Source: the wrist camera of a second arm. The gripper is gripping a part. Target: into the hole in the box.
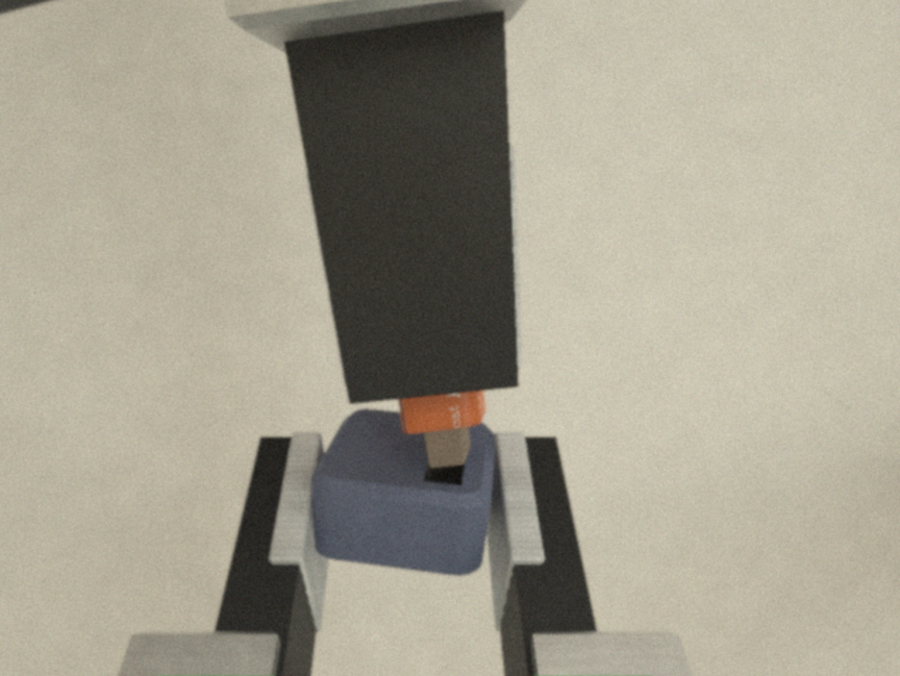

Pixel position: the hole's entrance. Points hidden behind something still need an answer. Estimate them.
(446, 463)

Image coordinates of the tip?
(451, 456)

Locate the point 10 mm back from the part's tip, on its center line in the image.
(443, 400)

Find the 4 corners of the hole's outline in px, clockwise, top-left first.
(432, 443), (467, 447), (461, 485), (422, 481)

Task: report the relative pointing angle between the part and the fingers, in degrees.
15

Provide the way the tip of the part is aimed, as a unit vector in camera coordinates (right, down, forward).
[0.15, 0.96, 0.22]

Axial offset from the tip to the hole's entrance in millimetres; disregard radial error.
2.4 mm

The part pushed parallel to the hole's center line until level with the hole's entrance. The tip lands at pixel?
(450, 468)

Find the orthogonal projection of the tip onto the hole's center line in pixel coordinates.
(447, 452)

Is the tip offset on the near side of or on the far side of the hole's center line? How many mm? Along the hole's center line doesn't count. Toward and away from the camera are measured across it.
1.6 mm to the near side

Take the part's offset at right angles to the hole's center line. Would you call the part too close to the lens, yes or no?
Yes

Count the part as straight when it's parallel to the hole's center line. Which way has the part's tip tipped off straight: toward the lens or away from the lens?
Toward the lens, by 16°.

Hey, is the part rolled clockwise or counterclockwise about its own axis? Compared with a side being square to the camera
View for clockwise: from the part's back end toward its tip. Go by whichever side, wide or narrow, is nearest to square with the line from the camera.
clockwise

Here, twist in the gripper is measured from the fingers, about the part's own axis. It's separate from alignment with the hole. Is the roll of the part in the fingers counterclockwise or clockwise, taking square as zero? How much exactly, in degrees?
7 degrees clockwise

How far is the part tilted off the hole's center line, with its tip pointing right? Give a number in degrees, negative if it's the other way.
13

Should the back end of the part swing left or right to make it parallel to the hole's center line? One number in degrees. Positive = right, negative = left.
13

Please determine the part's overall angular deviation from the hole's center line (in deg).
20

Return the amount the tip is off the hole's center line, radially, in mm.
1.8
